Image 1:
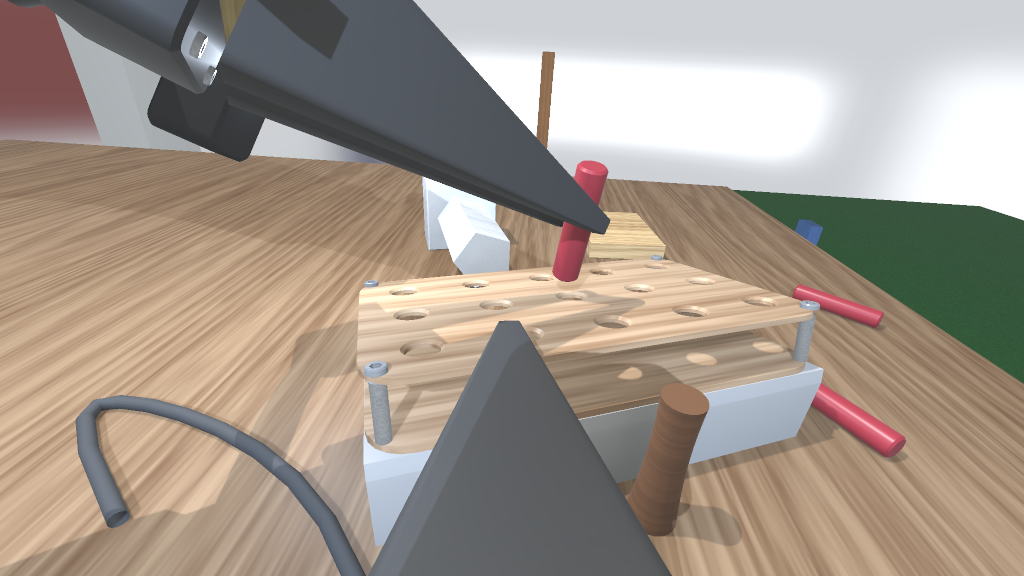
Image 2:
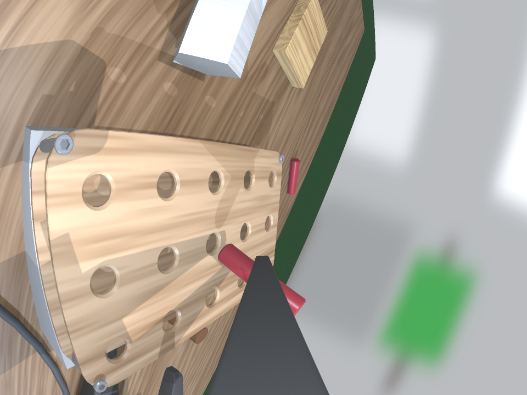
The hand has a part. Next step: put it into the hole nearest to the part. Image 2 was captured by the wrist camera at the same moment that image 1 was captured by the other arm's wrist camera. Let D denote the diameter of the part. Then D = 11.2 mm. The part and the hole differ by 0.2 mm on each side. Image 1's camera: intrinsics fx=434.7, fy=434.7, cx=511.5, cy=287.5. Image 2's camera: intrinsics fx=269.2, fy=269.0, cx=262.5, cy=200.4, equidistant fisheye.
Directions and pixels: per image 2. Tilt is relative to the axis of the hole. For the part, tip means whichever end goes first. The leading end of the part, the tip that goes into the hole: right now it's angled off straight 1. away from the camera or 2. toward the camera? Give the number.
2
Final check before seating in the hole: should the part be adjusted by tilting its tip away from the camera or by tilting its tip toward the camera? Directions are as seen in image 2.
It should be adjusted by tilting its tip 11° away from the camera.
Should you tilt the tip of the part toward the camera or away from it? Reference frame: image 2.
away
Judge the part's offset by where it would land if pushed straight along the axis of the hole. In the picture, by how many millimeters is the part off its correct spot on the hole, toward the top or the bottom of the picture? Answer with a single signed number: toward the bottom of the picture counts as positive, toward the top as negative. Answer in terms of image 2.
+2 mm
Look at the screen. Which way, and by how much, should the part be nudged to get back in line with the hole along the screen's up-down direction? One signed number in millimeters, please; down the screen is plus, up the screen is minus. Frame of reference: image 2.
-2 mm
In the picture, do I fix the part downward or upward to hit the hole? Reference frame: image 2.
Fix it upward in the picture.
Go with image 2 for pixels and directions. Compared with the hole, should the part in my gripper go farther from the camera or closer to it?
It should go farther from the camera.
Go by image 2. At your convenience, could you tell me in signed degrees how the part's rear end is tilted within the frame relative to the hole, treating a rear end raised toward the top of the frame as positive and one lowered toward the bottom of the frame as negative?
-22°
